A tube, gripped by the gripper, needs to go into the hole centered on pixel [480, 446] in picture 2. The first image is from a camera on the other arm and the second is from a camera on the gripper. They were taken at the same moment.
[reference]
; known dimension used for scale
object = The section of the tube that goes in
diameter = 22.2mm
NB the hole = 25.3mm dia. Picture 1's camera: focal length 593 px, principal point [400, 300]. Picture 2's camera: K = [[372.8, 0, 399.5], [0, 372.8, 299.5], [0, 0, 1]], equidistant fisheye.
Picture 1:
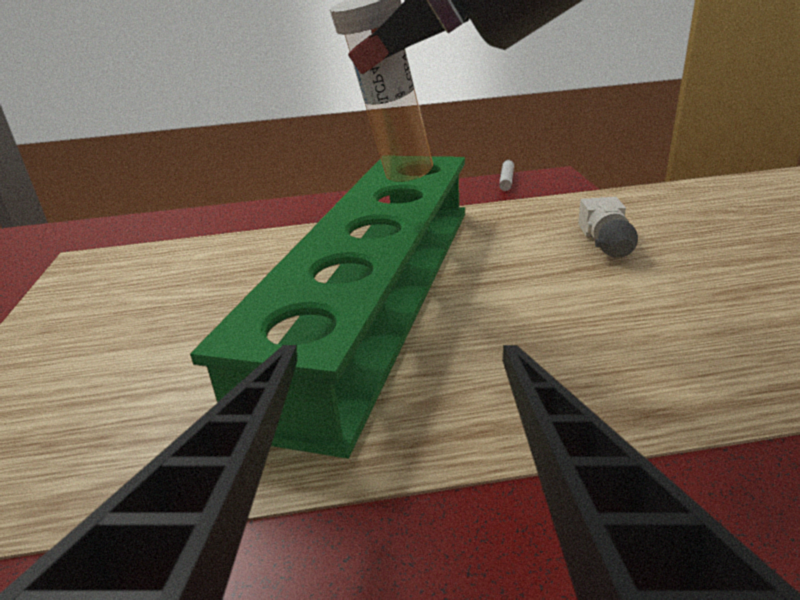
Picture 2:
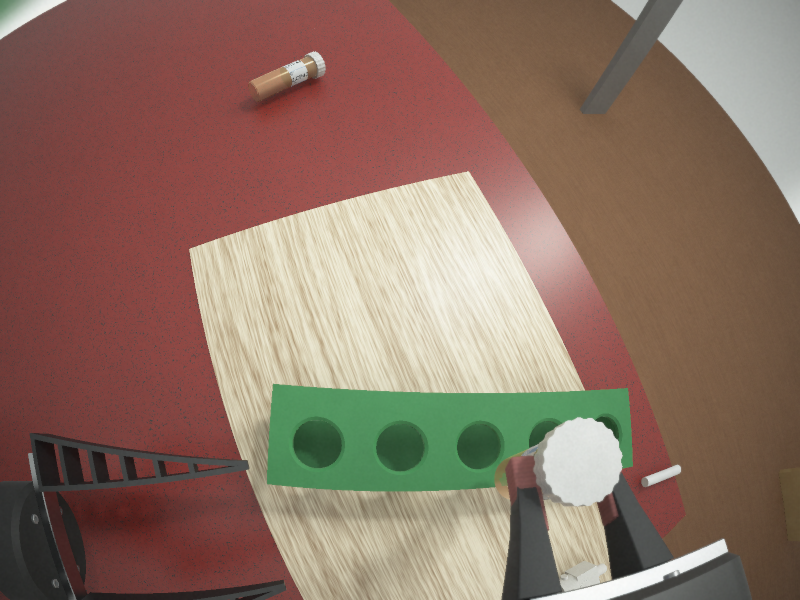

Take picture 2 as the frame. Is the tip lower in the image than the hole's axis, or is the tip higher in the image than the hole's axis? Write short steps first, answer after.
Tip at [516, 478], hole at [480, 446]
Gap along the axis ≈ 23.7 mm
Pushed straight in, it lands at [497, 474]
Its miss has a component of 26.3 px down in the image
Scale that way ≈ 1.83 px/mm
Offset = 26.3 / 1.83 = 14.4 mm
Final answer: Lower

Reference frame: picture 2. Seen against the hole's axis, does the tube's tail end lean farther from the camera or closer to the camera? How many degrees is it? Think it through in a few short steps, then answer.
If it were straight, the tube would be seen about 26° from end-on
It's seen about 17° from end-on
Its tail end leans 26 - 17 = 9° closer to the camera, so its tip points farther from the camera
Final answer: Closer, 9°

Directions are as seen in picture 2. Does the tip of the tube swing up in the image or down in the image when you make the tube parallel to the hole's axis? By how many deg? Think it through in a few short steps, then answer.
Tip at [516, 478]
50 mm back along its center line: [555, 469]
If it were straight, that would be at [574, 486]
The difference has a component of 16.8 px up in the image
At about 2.72 px/mm, that's 16.8 / 2.72 = 6.2 mm
Its tail end leans asin(6.2 / 50) = 7° that way, so its tip points down in the image
Final answer: Up, 7°

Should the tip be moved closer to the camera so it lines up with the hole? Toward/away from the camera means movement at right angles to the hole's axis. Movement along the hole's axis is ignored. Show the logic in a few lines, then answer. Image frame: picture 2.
Picture 2: tip at [516, 478], hole at [480, 446]
Picture 1: tip at [409, 171], hole at [374, 225]
Let g be the gap along the axis, d the offset away from picture 2's camera, and s the offset downward in picture 2
s ≈ 14.4 mm
In picture 2 it looks 18.0 mm out along the axis: 0.35 g + 0.93 d - 0.09 s = 18.0
In picture 1 it looks 23.2 mm out along the axis: 0.92 g + 0.34 d - 0.19 s = 23.2
Solving: g = 23.8 mm, d = 11.8 mm
Final answer: Yes
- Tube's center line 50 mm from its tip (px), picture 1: [380, 61]
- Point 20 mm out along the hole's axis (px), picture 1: [370, 185]
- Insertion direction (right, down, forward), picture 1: [0.07, 0.86, 0.51]
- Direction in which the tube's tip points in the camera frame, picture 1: [0.25, 0.78, 0.58]
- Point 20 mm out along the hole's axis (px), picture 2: [494, 446]
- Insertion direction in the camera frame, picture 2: [-0.14, 0.36, 0.92]
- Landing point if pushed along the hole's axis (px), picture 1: [412, 219]
